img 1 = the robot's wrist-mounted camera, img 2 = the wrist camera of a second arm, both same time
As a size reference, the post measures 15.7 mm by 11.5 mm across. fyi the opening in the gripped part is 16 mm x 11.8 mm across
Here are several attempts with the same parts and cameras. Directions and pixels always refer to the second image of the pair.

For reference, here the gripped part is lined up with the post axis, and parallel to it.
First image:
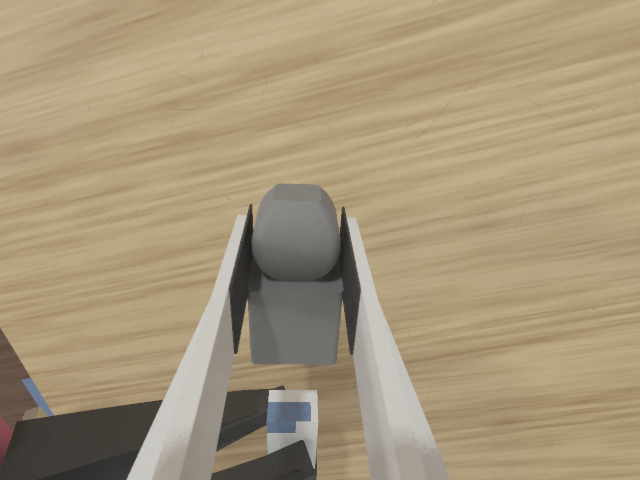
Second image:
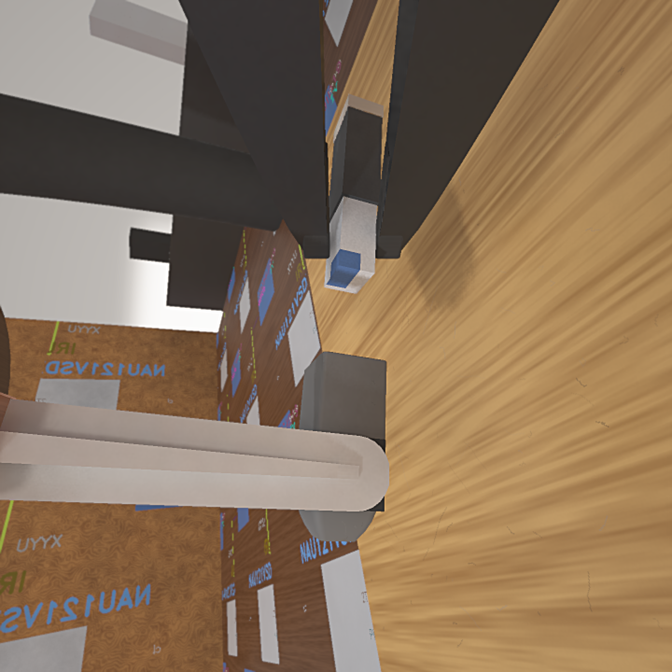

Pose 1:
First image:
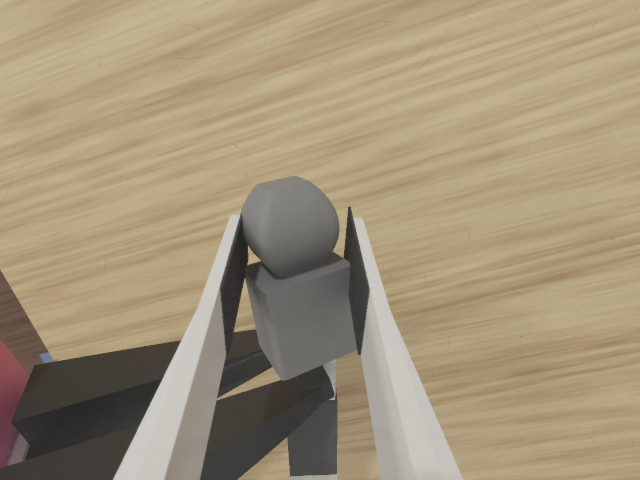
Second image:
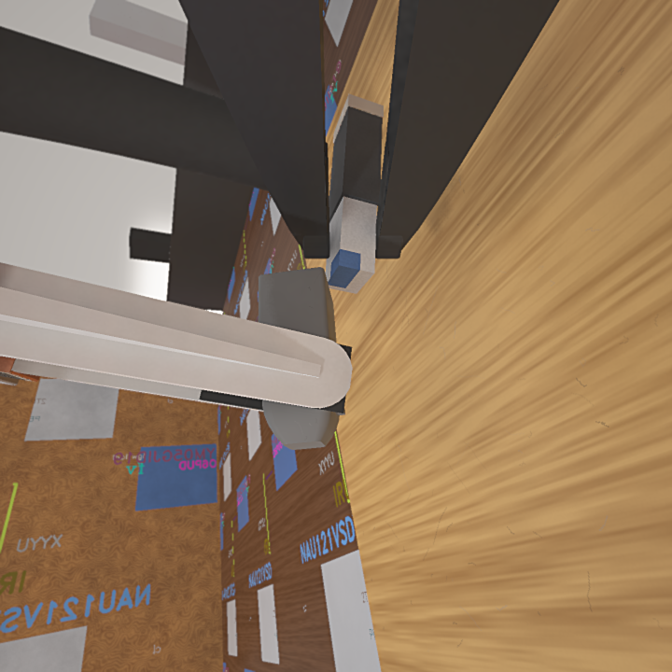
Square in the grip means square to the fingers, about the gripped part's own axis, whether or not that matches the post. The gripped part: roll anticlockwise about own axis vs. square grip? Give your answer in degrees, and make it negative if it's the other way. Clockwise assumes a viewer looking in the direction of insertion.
24
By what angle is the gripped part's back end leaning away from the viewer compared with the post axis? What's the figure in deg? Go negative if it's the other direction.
-5
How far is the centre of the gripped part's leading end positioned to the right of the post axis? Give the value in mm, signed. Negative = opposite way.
-15
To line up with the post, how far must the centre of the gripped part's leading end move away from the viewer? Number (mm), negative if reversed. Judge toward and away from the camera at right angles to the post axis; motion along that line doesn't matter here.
4
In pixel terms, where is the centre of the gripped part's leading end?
(298, 290)
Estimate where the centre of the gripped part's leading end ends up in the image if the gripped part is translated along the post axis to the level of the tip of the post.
(300, 270)

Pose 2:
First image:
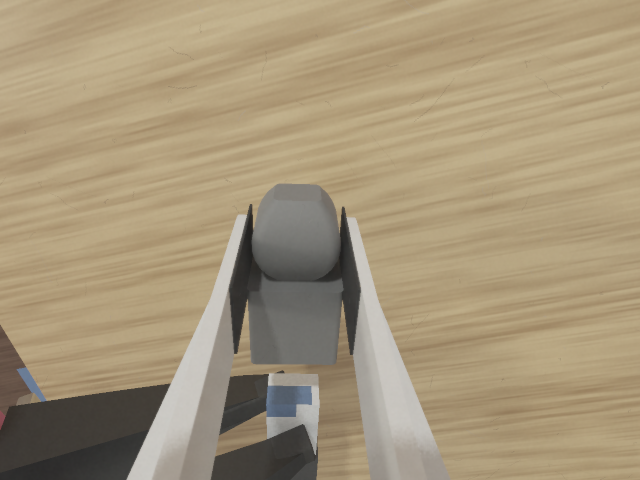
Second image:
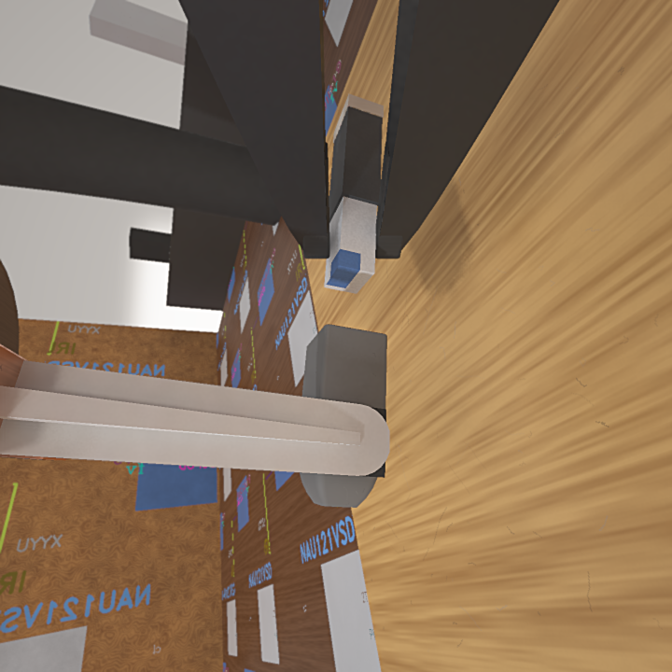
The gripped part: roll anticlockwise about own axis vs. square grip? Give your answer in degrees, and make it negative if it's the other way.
0
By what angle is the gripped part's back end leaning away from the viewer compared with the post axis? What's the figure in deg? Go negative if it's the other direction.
0
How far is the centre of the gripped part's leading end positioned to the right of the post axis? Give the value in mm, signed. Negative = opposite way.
0
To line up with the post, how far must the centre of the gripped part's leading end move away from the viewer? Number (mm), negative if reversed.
0
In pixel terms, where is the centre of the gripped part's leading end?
(344, 340)
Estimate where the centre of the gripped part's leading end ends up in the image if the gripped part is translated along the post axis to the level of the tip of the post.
(348, 280)

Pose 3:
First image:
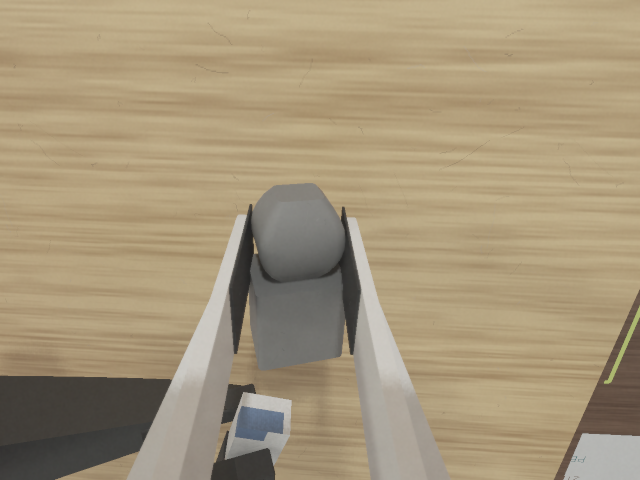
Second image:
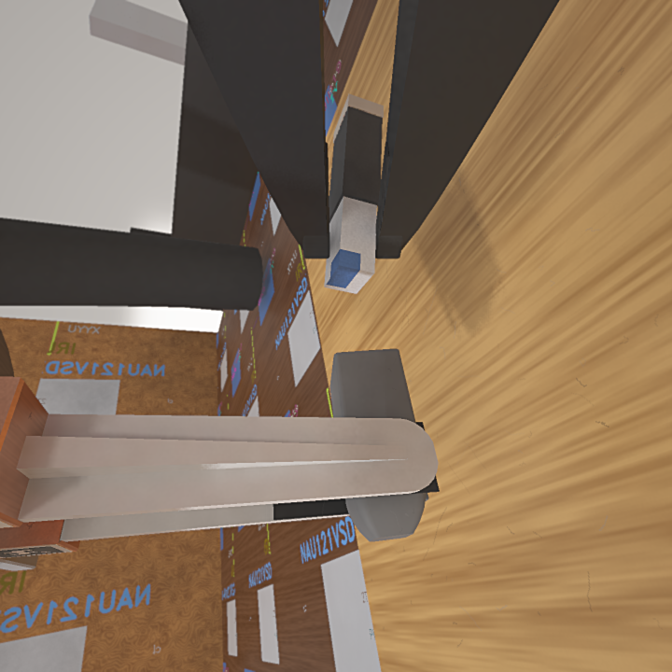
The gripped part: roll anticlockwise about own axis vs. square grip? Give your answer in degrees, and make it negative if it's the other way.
14
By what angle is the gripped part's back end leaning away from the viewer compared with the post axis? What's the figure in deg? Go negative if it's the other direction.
-12
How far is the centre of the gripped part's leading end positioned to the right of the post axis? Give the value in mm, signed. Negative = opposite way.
6
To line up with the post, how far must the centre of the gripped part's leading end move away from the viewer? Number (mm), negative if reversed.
-3
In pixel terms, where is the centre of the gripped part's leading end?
(362, 369)
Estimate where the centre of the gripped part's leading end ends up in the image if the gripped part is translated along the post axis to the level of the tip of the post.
(365, 285)
